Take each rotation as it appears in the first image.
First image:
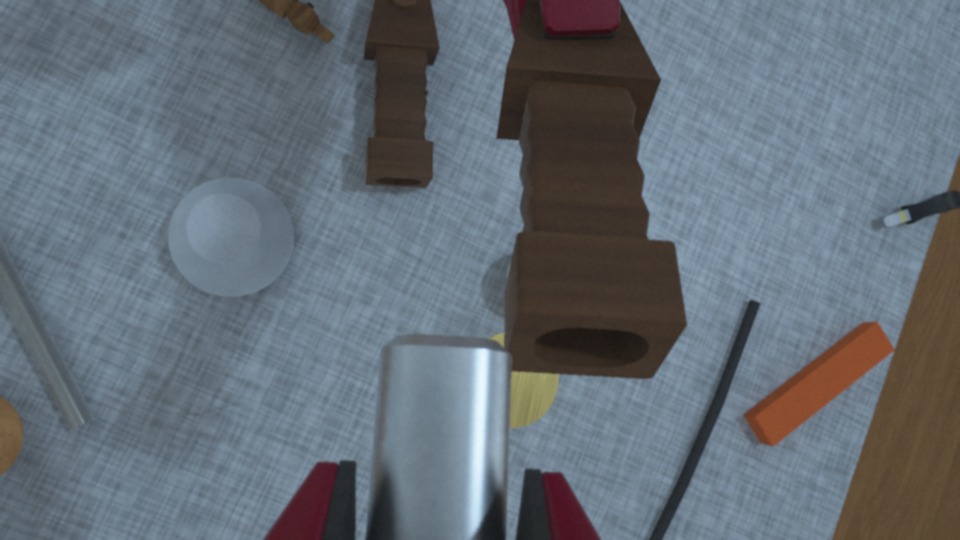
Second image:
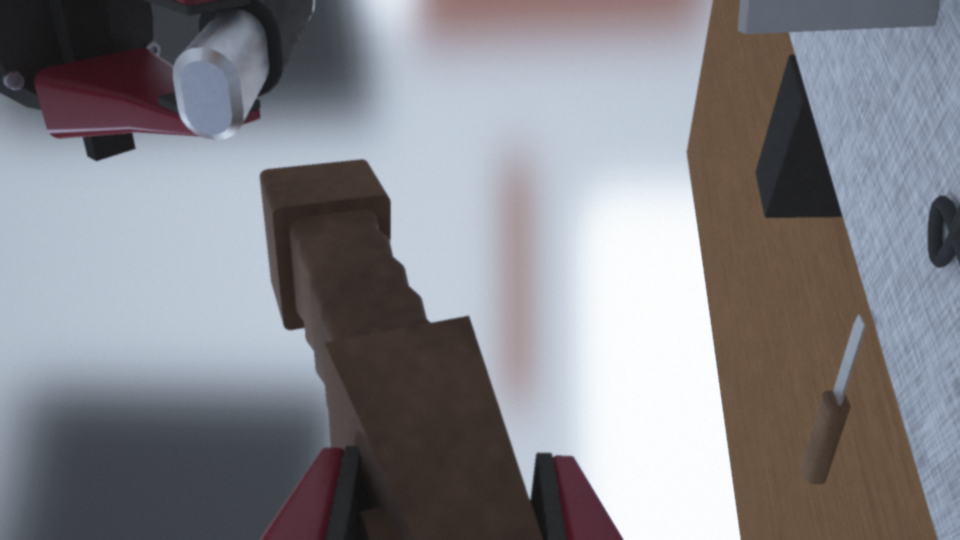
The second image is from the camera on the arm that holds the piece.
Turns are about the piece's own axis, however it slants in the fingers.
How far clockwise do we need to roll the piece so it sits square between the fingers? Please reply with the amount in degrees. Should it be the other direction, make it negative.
0
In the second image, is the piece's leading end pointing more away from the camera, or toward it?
away
